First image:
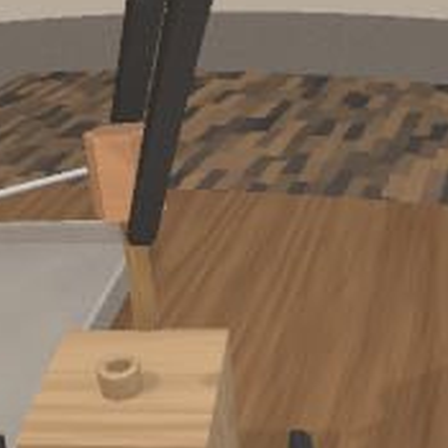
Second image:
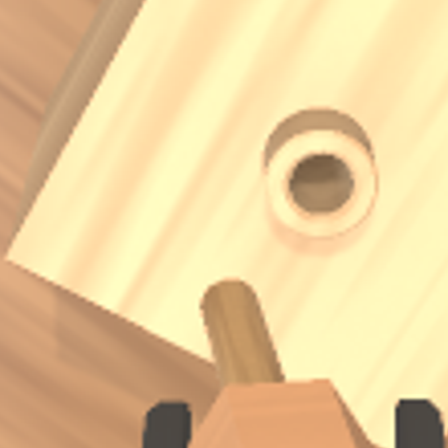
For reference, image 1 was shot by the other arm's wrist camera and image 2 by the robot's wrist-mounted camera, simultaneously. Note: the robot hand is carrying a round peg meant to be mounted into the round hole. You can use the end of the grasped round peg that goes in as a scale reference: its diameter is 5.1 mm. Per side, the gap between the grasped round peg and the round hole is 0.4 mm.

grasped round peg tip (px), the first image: (146,327)
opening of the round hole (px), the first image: (117,364)
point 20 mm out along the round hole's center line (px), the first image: (105,291)
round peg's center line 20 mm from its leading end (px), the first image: (134,243)
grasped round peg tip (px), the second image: (228,303)
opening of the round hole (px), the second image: (321,186)
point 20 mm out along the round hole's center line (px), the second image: (334,269)
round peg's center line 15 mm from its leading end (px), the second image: (253,384)
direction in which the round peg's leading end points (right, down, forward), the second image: [-0.16, -0.48, 0.86]
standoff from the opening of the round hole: 13 mm
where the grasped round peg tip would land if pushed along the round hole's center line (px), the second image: (227,248)
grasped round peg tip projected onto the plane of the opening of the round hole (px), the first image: (153,375)

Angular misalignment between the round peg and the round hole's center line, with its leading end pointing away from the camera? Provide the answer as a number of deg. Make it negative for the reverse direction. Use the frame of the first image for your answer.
-7.5

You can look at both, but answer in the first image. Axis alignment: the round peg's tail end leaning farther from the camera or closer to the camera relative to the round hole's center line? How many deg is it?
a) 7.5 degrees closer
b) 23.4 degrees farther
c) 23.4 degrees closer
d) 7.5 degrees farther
d

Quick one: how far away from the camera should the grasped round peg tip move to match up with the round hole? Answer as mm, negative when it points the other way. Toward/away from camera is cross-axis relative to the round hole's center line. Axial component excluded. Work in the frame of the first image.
7

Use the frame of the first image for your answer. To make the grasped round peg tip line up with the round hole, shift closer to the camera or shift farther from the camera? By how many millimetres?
7 mm farther

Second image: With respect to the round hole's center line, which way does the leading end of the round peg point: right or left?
left

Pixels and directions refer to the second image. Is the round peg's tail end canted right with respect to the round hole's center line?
yes

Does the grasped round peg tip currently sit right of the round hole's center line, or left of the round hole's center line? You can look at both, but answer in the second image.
left
